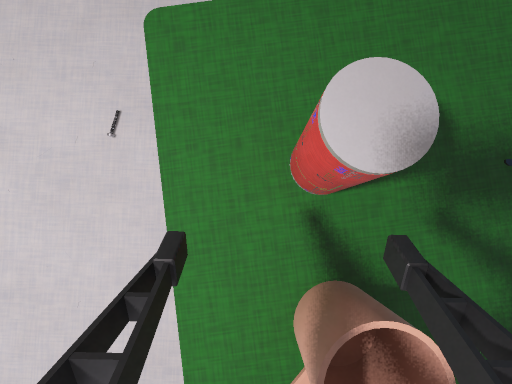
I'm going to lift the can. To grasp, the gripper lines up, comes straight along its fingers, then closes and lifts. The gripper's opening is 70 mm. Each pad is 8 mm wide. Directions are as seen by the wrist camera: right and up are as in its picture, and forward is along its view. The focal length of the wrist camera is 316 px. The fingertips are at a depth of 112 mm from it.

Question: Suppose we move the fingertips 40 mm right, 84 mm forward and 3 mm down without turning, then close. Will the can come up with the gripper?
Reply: No

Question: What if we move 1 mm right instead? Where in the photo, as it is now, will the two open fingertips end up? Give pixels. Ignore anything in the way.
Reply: [188, 243] and [386, 246]

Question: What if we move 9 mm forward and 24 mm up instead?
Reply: [192, 177] and [374, 180]
